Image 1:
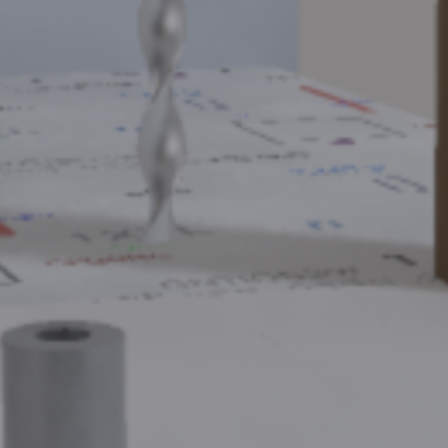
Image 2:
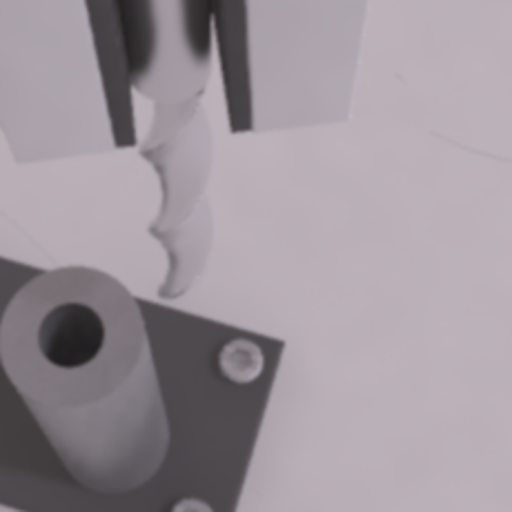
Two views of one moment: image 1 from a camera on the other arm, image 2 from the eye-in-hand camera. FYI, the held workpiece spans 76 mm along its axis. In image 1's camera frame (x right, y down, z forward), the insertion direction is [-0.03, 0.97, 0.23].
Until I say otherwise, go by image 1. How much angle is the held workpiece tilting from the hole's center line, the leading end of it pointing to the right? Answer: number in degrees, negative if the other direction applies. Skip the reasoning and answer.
-1.0
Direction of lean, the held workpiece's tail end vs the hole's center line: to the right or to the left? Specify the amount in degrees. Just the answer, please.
right, 1.0°
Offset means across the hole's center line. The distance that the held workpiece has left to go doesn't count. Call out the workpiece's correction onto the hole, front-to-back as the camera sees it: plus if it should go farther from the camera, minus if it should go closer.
-2.5 mm
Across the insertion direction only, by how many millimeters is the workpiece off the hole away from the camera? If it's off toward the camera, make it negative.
+2.5 mm
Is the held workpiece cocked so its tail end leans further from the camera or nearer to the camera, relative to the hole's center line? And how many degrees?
further, 2.8°
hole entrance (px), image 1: (63, 334)
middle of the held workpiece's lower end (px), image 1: (160, 239)
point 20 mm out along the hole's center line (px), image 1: (59, 186)
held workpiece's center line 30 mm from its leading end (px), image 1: (161, 14)
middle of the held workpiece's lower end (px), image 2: (183, 278)
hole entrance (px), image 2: (71, 335)
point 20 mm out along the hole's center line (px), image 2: (46, 275)
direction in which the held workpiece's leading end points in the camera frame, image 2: [0.00, 0.51, 0.86]
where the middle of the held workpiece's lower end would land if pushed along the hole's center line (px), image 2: (188, 314)
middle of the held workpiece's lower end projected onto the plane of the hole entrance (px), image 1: (162, 328)
